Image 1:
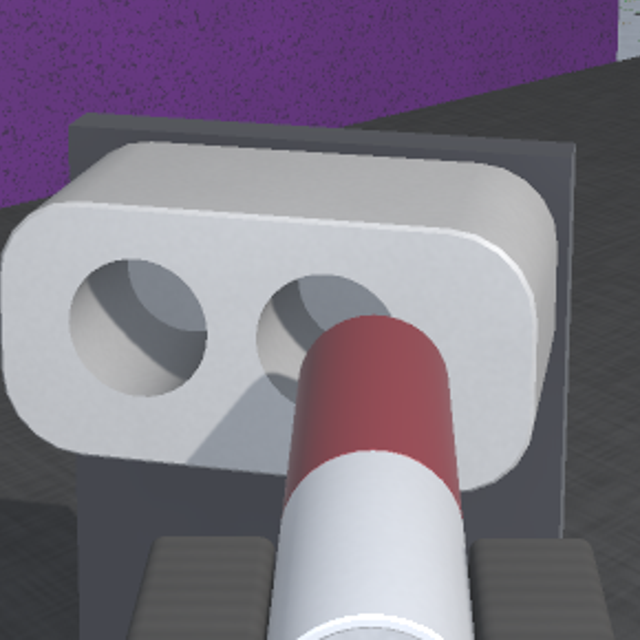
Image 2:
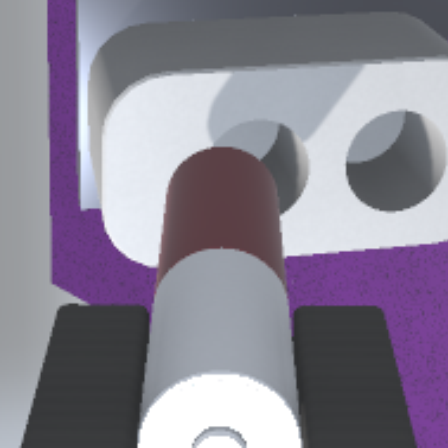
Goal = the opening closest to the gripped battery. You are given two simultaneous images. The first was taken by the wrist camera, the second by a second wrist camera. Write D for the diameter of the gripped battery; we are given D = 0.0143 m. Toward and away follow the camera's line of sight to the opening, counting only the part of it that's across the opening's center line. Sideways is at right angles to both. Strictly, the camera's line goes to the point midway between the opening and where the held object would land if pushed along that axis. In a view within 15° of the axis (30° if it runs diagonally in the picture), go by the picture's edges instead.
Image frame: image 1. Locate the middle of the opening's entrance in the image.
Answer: (327, 345)

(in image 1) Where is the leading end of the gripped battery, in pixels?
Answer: (373, 384)

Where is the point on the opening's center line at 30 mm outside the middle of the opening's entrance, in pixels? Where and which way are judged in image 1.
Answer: (244, 489)

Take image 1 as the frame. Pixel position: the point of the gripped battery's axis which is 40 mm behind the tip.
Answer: (371, 629)

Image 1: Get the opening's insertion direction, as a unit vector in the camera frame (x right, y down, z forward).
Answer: [0.18, -0.16, 0.97]

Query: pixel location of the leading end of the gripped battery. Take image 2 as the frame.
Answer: (222, 198)

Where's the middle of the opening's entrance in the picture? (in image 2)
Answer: (256, 172)

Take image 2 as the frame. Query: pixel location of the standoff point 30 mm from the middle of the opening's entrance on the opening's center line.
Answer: (315, 281)

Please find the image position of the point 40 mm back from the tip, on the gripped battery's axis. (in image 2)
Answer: (220, 381)

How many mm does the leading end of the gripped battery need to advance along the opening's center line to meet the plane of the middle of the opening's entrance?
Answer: 7.7 mm

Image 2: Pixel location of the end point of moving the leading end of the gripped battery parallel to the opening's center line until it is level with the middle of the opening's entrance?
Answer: (211, 173)

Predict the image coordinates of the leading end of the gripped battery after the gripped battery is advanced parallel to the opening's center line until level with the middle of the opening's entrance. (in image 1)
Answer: (388, 352)

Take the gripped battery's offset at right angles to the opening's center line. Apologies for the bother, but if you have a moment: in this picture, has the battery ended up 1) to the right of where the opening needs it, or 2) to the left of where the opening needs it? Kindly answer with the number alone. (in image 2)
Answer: 2

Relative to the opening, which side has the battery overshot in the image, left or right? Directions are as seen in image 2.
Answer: Left

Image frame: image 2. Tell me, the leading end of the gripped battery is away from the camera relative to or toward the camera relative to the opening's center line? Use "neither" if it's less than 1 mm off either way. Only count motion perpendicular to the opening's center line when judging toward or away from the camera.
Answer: toward

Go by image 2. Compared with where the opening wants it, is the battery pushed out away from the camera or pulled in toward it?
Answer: Pulled in

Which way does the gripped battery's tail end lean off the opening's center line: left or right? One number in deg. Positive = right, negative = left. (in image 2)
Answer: -10.1

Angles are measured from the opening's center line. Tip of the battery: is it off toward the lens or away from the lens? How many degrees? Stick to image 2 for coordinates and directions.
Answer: Away from the lens, 4.8°

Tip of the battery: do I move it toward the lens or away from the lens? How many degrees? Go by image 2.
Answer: Toward the lens, 4.8°

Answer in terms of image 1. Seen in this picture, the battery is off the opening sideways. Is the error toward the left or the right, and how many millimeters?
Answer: Toward the right, 5.7 mm
